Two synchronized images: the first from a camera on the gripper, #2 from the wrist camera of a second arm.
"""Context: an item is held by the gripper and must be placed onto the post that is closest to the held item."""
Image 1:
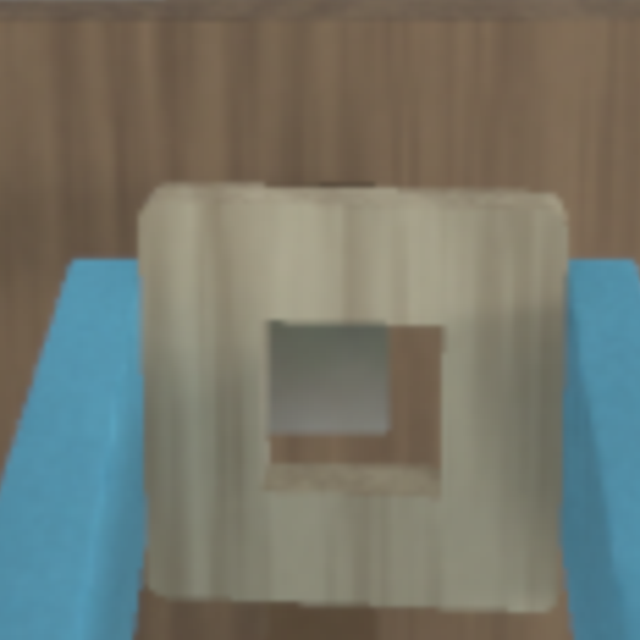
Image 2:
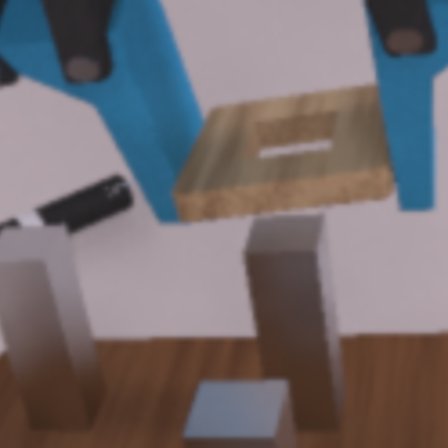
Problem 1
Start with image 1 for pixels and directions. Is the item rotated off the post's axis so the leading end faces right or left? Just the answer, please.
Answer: right

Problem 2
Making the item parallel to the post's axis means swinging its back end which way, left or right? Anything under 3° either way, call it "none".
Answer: right

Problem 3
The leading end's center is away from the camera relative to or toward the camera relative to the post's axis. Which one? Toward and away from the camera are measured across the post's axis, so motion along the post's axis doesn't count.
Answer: toward

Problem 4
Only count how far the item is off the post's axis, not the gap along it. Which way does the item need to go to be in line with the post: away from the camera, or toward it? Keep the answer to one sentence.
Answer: It needs to go away from the camera.
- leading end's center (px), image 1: (355,382)
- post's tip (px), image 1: (320,369)
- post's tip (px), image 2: (284,233)
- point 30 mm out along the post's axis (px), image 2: (260,64)
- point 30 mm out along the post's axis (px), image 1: (318,541)
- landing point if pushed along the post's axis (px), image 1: (353,331)
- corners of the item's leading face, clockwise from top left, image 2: (218,133), (403,108), (392,199), (178,225)
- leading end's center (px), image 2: (297,162)
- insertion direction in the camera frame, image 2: [0.15, 0.85, 0.51]
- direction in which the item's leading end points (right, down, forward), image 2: [0.24, 0.84, 0.49]
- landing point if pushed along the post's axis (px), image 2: (304,221)

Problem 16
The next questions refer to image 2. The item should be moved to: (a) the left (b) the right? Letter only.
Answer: a

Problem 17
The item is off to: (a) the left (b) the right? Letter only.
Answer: b

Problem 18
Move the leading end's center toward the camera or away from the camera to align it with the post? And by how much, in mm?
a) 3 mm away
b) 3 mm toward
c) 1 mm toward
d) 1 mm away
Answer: b
